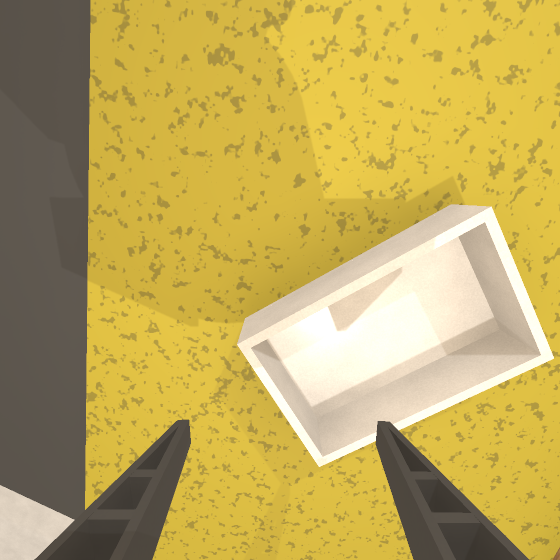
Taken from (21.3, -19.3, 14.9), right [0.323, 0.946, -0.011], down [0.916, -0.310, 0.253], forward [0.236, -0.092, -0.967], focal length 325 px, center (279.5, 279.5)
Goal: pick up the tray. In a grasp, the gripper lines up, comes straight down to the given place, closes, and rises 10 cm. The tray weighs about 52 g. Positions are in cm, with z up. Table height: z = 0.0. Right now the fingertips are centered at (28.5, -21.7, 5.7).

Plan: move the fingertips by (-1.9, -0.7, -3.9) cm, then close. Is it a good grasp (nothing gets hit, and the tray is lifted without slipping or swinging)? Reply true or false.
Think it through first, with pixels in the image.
Open fingertips: (184, 338) and (326, 339)
Their height above the table: 1.8 cm
Way in: clear.
The fingers overlap it by 1.1 cm from their tips.
Width at the pads: 1.2 cm
Once gripped, the pads press on it about 20° from head-on.
Weight: about 52 g
Center of mass: (382, 332), 5.9 cm horizontally from the middle of where it's gripped
The pads can hold that.
Answer: true

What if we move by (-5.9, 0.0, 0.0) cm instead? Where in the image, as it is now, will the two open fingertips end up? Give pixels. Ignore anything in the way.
(111, 268) and (324, 268)

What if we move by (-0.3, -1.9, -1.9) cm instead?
(156, 403) and (314, 404)

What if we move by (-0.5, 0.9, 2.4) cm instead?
(190, 472) and (433, 474)
